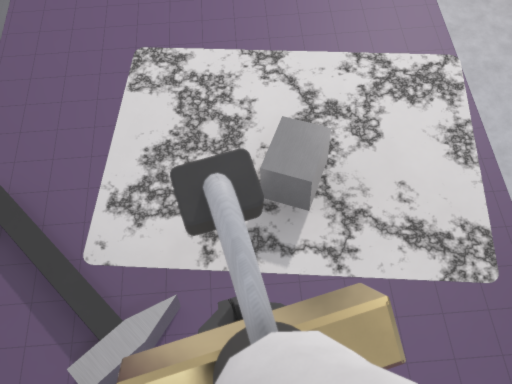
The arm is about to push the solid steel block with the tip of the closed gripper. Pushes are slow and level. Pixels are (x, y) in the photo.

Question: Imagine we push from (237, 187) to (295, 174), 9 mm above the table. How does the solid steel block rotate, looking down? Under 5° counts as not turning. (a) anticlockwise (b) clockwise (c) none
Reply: a
